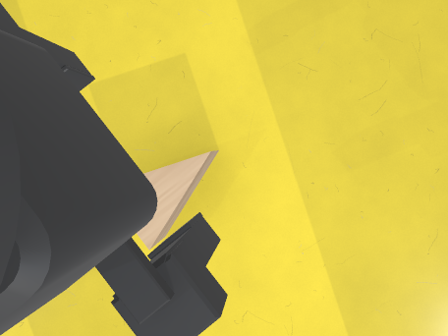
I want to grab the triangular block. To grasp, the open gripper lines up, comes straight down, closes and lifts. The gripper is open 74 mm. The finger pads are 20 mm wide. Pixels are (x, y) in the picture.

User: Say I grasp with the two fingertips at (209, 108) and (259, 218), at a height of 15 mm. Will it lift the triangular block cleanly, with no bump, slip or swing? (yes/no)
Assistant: yes
